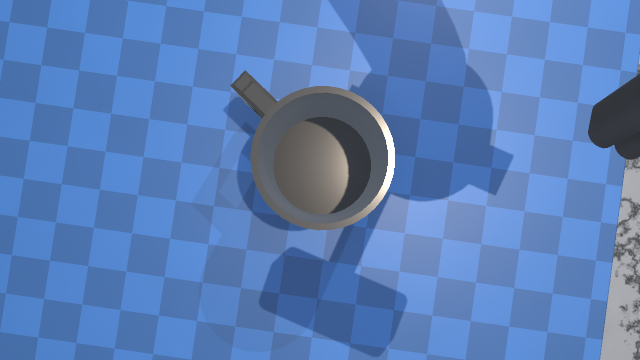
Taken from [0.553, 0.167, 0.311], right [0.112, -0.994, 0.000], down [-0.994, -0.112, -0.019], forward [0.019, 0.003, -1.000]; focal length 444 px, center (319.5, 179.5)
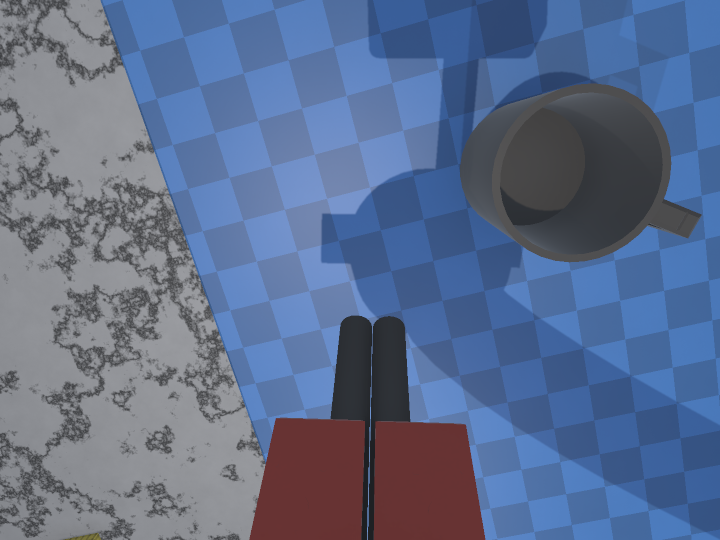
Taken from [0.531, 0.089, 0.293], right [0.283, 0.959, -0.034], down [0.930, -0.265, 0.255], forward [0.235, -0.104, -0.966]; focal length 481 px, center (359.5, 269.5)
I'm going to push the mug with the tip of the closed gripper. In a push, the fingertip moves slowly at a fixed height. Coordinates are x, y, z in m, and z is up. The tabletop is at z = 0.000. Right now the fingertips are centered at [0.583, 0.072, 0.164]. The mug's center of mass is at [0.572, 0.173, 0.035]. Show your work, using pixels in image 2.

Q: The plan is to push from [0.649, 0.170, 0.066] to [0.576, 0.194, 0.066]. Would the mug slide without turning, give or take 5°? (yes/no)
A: Center of mass: [554, 175]
Path: [600, 332] to [626, 173]
Looking along the push, its line passes 0.021 m right of the center of mass.
Pushing on the right turns it counterclockwise.
Answer: no
